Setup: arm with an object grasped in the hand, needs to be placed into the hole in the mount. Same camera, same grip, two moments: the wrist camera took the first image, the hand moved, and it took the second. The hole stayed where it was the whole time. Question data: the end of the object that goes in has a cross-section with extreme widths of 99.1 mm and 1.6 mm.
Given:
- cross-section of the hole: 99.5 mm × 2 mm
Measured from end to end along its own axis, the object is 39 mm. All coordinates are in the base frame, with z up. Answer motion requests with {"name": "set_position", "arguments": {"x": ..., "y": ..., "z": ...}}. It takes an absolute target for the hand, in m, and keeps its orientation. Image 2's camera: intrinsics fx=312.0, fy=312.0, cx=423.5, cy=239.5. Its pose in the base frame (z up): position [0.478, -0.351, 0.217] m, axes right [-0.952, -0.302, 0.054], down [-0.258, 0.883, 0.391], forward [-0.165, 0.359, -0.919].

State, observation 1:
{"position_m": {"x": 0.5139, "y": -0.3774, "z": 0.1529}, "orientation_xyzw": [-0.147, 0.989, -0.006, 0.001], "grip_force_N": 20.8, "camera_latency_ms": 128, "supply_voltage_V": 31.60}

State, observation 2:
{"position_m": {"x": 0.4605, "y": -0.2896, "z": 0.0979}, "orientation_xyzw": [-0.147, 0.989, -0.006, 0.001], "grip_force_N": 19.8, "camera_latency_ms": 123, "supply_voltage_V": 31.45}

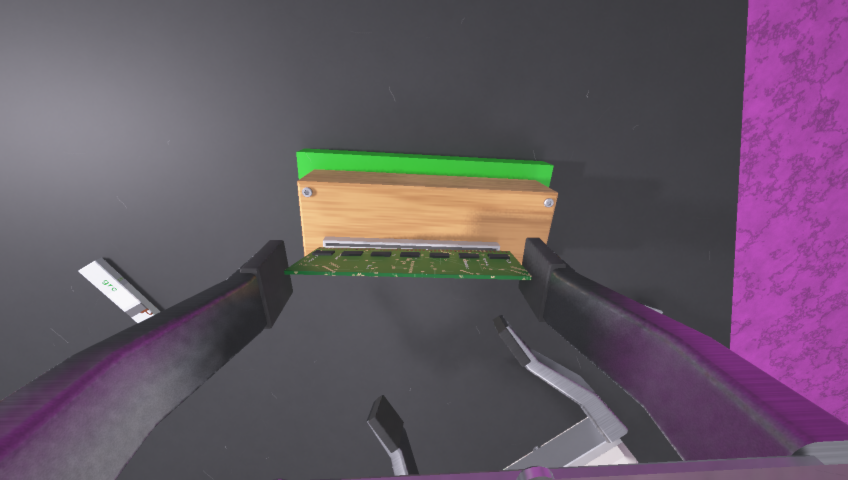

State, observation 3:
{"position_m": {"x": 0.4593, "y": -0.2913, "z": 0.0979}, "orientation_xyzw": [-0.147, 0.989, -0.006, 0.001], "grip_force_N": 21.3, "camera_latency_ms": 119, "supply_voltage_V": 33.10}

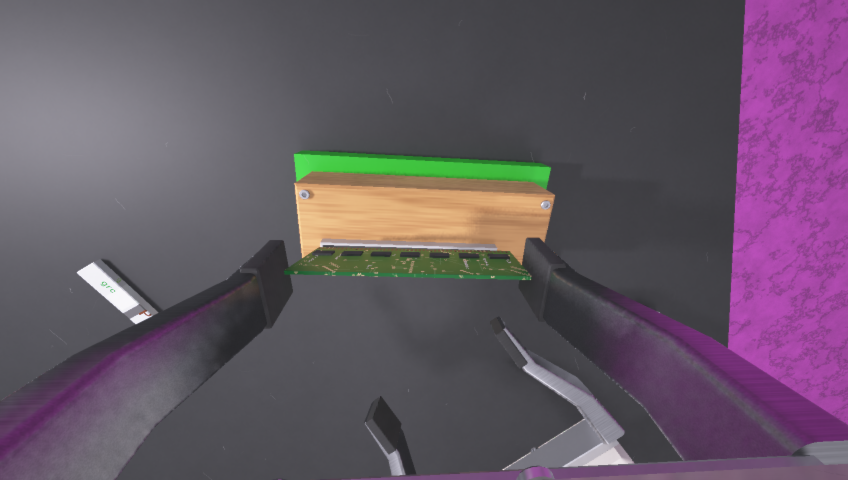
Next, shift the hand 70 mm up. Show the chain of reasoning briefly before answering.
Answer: Now at {"x": 0.4593, "y": -0.2913, "z": 0.0979}
Move by {"x": 0.0000, "y": 0.0000, "z": 0.0700}
x: 0.4593 + 0.0000 = 0.4593
y: -0.2913 + 0.0000 = -0.2913
z: 0.0979 + 0.0700 = 0.1679
=> {"name": "set_position", "arguments": {"x": 0.4593, "y": -0.2913, "z": 0.1679}}
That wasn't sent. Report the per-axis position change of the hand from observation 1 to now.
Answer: {"x": -0.0546, "y": 0.0861, "z": -0.0550}
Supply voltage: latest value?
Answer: 33.10 V
